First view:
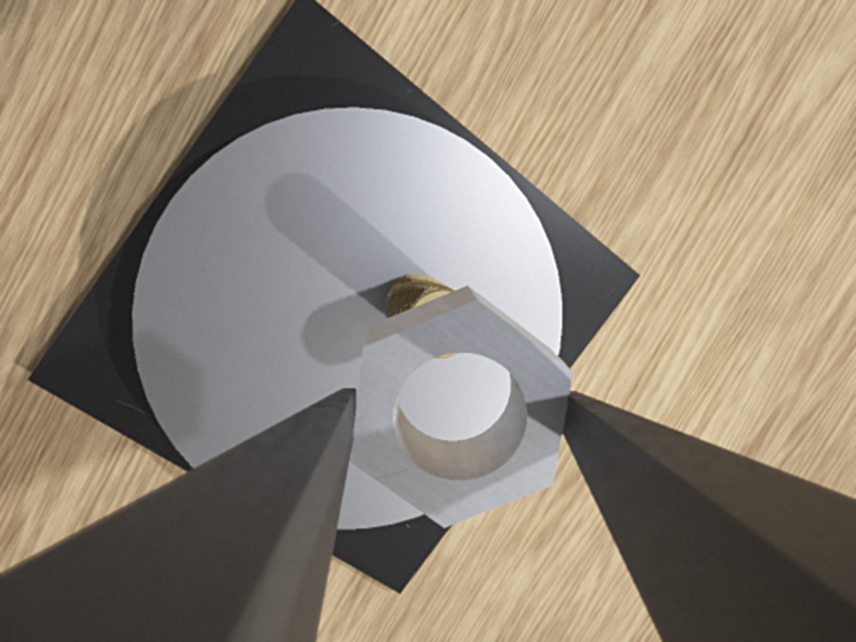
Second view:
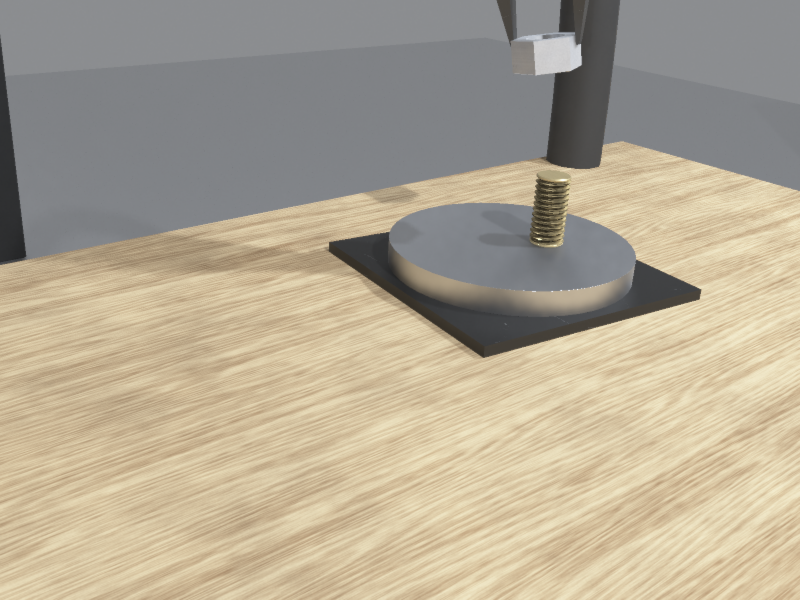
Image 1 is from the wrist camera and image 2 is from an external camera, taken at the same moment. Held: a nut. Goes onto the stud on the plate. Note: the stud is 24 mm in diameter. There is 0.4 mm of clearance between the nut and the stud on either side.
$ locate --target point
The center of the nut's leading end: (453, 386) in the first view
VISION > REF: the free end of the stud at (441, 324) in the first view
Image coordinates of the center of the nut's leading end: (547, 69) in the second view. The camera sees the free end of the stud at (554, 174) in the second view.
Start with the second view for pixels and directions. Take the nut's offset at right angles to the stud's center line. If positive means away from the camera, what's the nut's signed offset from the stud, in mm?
+1.8 mm

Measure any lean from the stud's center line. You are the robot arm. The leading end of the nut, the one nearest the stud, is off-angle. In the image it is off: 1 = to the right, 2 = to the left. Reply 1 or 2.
1

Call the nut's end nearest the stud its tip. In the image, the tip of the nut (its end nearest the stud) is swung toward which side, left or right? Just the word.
right
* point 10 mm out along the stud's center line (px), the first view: (449, 330)
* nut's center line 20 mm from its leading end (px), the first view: (460, 417)
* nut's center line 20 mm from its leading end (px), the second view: (545, 37)
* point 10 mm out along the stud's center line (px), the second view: (556, 160)
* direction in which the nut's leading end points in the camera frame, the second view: [0.11, 0.93, 0.35]
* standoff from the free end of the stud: 68.1 mm
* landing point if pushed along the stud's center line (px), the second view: (535, 172)
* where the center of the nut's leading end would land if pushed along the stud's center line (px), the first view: (402, 327)

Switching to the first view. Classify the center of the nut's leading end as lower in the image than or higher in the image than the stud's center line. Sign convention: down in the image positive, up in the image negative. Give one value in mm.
0.4
